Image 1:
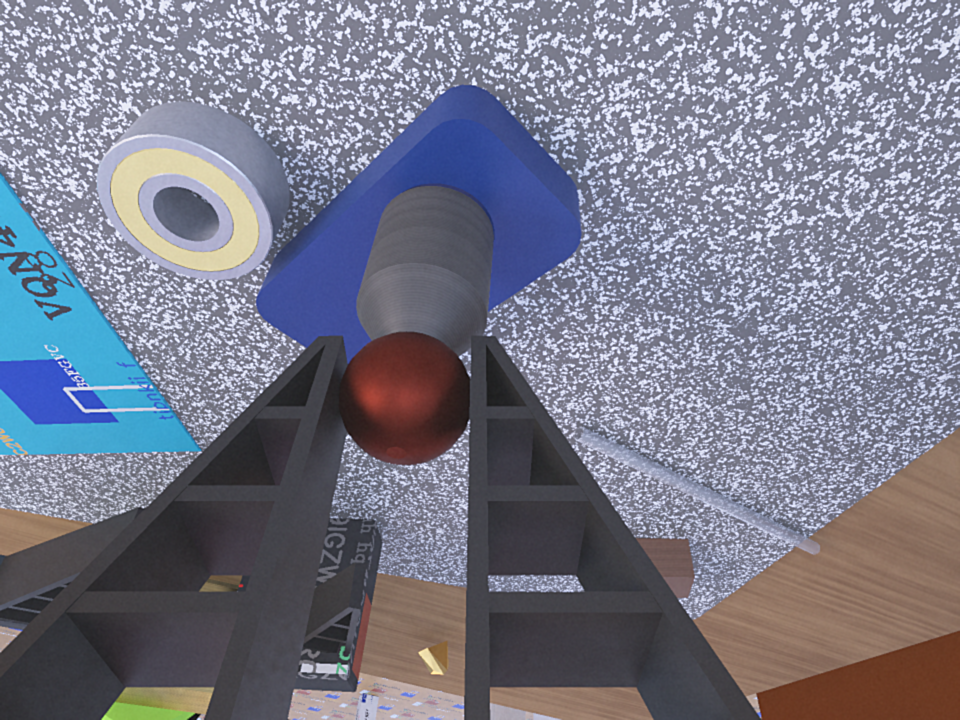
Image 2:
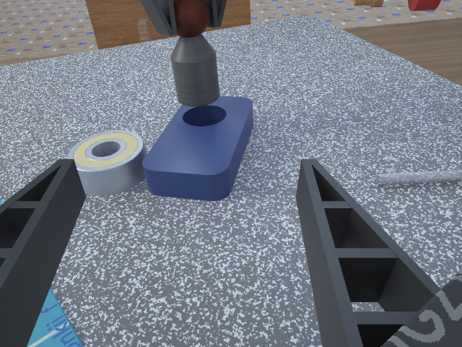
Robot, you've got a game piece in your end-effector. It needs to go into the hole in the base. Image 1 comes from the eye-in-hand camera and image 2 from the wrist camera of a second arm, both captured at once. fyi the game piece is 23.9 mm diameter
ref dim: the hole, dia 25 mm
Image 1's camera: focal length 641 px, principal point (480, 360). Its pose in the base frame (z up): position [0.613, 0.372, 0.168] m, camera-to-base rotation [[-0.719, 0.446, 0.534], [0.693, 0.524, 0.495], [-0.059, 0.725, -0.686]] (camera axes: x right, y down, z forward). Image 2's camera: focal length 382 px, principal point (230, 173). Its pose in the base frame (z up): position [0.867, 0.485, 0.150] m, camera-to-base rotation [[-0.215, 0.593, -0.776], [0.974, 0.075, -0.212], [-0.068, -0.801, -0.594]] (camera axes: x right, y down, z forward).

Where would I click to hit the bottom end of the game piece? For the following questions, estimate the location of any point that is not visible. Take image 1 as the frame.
(436, 235)
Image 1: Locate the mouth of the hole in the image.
(438, 232)
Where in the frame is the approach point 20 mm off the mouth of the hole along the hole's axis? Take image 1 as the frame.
(428, 291)
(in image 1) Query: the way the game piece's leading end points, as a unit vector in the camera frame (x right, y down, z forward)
[0.06, -0.73, 0.68]
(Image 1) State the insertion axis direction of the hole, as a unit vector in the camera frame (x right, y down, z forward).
[0.06, -0.73, 0.69]
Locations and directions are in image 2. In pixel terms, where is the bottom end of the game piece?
(198, 97)
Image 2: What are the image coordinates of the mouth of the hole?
(204, 115)
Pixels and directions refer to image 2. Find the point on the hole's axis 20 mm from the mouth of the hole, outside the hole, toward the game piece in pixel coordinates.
(200, 81)
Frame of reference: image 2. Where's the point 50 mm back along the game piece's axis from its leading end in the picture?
(186, 2)
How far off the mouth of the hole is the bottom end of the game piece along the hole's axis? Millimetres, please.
9 mm
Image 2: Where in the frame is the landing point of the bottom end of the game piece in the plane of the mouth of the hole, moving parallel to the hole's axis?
(200, 111)
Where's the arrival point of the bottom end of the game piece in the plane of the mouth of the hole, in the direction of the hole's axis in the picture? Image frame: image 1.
(440, 211)
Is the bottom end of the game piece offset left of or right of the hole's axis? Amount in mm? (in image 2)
Left, 2 mm
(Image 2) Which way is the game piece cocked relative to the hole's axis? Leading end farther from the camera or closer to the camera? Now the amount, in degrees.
0°
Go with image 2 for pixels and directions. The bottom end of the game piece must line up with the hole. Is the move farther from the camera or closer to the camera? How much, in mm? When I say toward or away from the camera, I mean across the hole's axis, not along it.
Closer, 5 mm
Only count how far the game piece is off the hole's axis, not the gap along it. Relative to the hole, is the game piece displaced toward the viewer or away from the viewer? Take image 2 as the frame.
Away from the viewer
